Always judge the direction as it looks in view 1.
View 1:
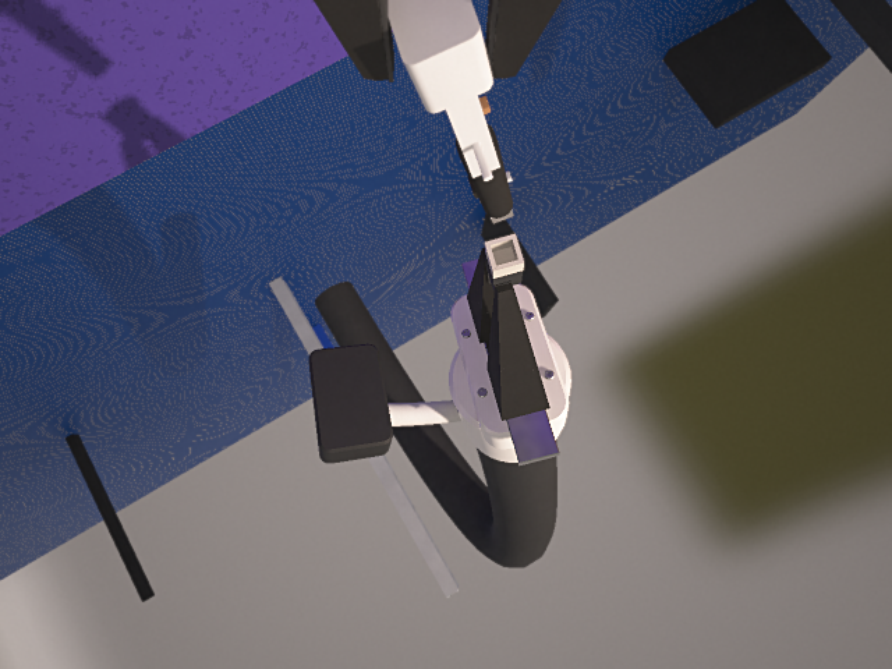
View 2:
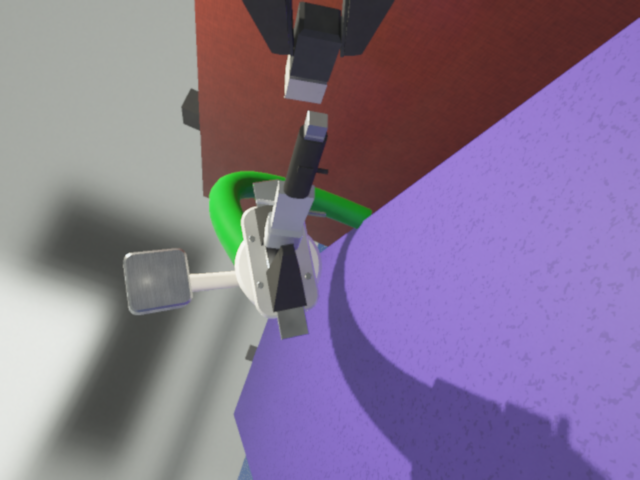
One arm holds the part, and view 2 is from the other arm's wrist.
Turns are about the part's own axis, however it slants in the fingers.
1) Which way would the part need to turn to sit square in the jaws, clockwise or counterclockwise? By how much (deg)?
16° clockwise
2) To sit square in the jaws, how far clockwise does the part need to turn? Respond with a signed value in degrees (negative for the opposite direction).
16
